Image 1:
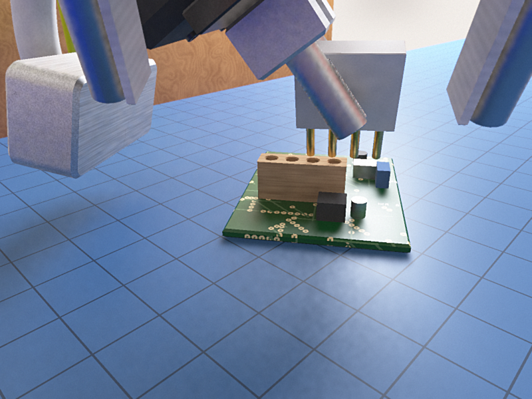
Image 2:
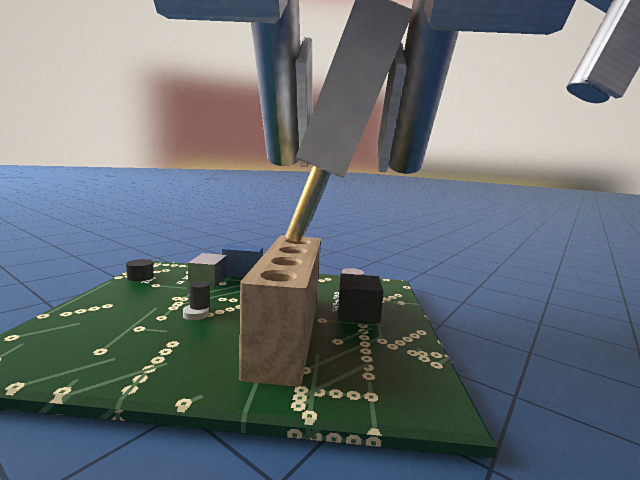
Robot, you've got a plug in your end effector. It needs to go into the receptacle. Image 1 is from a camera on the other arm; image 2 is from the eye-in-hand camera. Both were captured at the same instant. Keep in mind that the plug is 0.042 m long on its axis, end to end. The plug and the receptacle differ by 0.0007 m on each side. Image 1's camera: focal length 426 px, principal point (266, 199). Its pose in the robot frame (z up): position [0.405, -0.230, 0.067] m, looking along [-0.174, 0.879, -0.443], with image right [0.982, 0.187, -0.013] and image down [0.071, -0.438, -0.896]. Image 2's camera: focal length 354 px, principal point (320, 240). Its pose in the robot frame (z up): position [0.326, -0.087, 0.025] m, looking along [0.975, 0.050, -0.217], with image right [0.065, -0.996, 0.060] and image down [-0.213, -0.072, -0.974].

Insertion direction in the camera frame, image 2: [-0.06, 0.97, 0.22]
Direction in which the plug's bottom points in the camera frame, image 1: [0.08, 0.71, 0.70]
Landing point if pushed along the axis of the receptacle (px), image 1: (342, 161)
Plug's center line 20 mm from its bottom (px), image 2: (334, 142)

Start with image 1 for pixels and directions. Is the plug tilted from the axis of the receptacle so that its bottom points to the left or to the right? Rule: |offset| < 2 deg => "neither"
neither

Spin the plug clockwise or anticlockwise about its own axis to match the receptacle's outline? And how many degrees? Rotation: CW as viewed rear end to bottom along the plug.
0 deg

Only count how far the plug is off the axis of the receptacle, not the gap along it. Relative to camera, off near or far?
Near

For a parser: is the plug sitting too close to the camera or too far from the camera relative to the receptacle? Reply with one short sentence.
It is too close to the camera.

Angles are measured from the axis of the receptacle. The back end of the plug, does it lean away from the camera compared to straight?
No

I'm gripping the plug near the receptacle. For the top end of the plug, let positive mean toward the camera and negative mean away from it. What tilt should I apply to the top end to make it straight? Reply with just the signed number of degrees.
-19
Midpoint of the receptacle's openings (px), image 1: (302, 159)
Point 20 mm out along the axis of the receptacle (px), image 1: (303, 107)
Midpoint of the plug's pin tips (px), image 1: (342, 155)
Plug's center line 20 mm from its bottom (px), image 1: (345, 109)
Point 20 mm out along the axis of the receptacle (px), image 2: (295, 144)
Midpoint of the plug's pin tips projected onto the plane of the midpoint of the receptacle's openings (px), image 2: (300, 238)
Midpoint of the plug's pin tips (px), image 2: (300, 227)
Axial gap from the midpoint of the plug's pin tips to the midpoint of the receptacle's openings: 0.26 cm
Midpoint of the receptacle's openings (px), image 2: (290, 255)

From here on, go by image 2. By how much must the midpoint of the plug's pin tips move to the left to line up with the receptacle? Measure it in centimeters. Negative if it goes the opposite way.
0.18
